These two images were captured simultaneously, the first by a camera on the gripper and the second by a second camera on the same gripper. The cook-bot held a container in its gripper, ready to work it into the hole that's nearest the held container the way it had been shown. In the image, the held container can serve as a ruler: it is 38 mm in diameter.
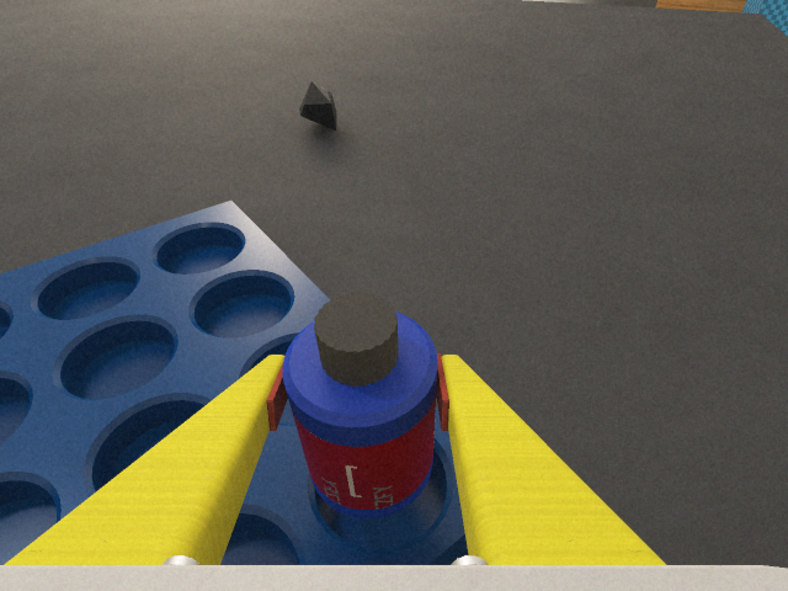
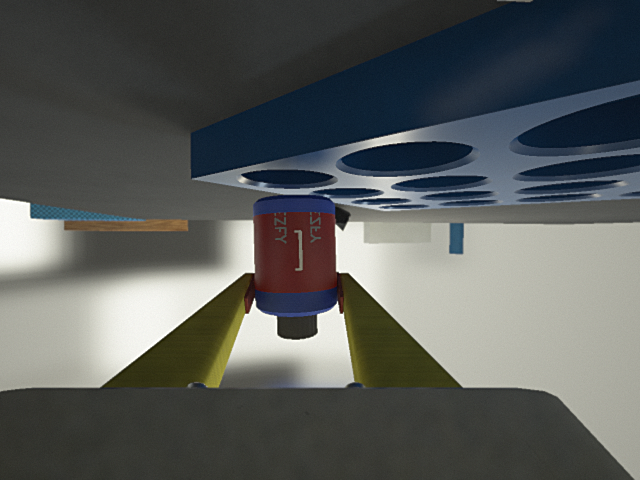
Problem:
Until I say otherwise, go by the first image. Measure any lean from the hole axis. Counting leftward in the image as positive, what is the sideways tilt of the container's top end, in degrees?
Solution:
1.7°
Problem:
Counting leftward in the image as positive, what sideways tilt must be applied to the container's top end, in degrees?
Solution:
-1.7°
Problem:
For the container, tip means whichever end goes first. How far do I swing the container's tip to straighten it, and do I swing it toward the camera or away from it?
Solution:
2.1°, toward the camera
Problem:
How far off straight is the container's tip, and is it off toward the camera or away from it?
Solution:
2.1°, away from the camera
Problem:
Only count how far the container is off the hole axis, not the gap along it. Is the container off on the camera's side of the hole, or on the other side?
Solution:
the other side
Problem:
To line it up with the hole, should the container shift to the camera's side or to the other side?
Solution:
the camera's side
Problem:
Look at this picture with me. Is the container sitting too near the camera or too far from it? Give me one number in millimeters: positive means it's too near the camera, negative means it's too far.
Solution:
-0.9 mm
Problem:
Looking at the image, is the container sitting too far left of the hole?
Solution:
Yes
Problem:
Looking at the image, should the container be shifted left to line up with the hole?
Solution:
No
